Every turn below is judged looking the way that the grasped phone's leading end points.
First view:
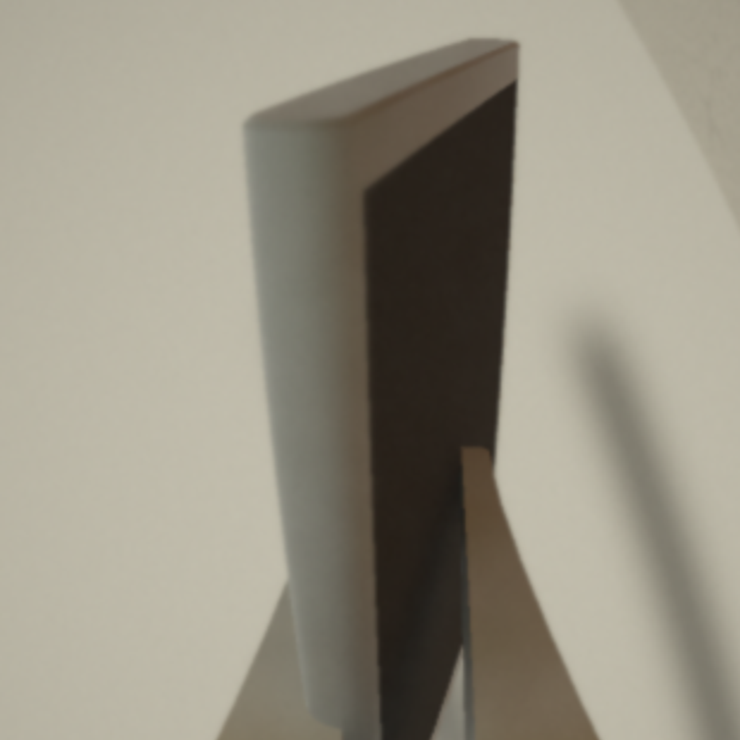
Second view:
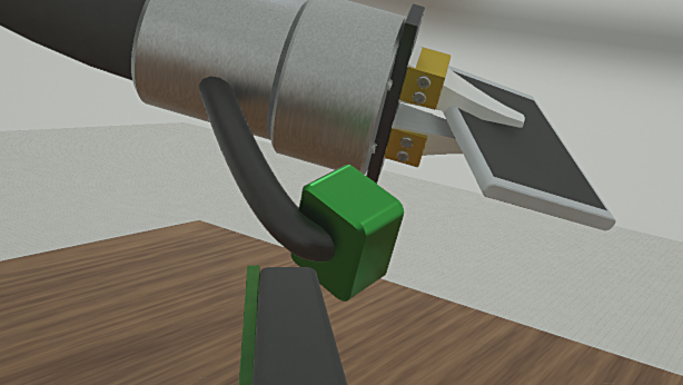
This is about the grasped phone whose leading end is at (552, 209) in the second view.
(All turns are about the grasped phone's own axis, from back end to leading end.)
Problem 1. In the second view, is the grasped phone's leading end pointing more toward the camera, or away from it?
toward
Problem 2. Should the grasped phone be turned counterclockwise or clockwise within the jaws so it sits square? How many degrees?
clockwise, 16 degrees
